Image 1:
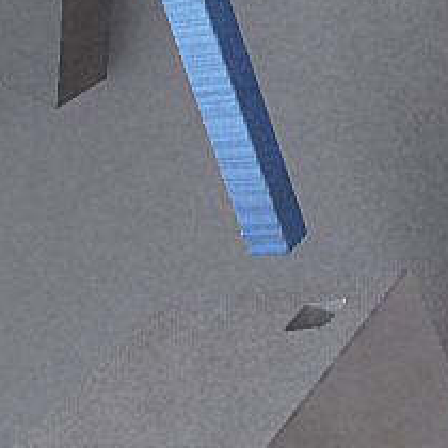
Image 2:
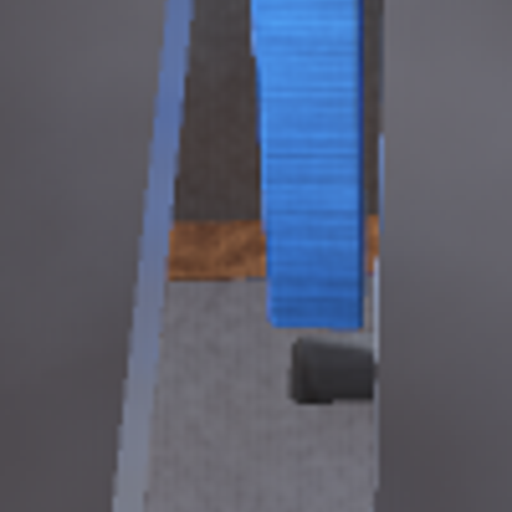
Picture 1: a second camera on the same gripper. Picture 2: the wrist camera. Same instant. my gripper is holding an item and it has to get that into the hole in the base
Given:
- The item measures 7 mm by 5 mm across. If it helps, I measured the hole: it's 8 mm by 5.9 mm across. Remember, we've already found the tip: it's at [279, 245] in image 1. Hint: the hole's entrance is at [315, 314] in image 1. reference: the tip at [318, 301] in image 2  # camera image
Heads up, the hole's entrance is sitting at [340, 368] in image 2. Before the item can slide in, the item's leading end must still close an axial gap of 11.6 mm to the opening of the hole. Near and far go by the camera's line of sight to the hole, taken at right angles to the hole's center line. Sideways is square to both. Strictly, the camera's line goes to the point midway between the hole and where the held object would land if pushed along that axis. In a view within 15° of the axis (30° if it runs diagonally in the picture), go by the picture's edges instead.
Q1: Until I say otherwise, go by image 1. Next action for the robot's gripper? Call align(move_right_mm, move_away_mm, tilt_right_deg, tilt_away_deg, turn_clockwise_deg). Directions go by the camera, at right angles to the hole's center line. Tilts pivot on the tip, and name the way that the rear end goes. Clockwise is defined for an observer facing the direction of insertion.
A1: align(0.7, 0.6, -4, 7, 0)
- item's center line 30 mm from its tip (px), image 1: [212, 49]
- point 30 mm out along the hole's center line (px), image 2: [283, 155]
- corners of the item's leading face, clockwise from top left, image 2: [279, 275], [359, 278], [357, 327], [276, 324]
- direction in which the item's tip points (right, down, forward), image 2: [0.01, 0.68, 0.73]
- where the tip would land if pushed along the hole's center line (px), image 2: [339, 379]
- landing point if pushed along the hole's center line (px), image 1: [311, 319]
